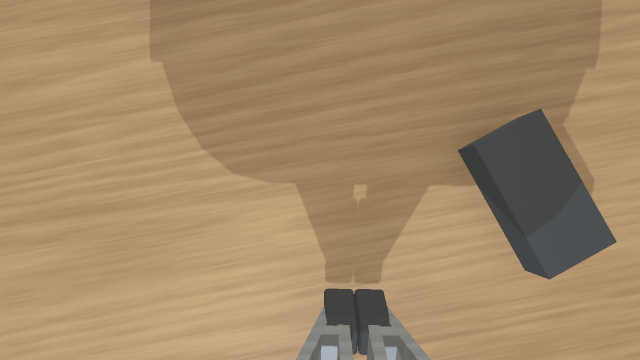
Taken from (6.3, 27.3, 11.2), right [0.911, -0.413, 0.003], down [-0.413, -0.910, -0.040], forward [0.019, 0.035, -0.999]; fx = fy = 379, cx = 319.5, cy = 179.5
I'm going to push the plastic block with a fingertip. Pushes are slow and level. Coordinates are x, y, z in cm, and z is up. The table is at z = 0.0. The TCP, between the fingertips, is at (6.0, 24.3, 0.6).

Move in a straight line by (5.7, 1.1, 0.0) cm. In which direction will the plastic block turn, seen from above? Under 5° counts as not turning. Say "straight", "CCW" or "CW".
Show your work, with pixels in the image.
The push goes from (353, 299) to (523, 178).
In the image, it goes mostly right.
The center of mass is at (532, 193).
The push's line passes above the center of mass.
Pushing right, above the center of mass, turns it clockwise.
Answer: CW
